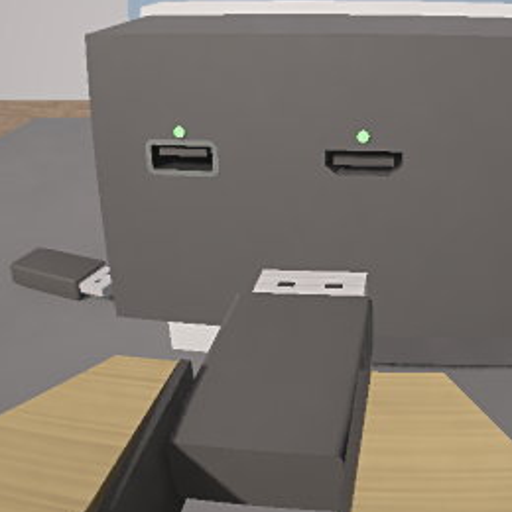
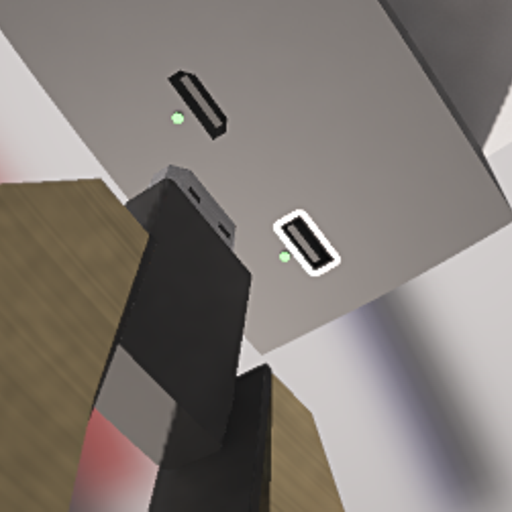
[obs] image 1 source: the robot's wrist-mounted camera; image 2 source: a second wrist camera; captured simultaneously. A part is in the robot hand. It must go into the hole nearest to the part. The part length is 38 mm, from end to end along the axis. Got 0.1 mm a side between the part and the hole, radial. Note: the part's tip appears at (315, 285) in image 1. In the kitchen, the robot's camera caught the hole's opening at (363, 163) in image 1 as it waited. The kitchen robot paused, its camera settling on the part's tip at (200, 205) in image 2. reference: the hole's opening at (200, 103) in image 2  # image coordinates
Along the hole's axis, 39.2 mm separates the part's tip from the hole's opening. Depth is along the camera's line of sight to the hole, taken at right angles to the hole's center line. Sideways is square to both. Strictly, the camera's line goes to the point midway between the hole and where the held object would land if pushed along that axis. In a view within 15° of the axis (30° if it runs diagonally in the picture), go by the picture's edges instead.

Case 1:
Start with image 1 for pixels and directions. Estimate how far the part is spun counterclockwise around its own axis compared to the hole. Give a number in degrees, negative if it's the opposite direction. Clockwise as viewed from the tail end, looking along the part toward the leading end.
+1
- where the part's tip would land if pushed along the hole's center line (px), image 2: (233, 103)
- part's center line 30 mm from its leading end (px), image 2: (155, 348)
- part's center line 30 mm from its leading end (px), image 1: (273, 422)
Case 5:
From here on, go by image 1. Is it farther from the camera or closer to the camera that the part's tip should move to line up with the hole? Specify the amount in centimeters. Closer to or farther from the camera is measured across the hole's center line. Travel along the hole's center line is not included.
closer, 0.56 cm
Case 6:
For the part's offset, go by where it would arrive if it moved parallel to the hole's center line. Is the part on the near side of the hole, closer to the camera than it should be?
No
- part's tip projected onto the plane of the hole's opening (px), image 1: (346, 188)
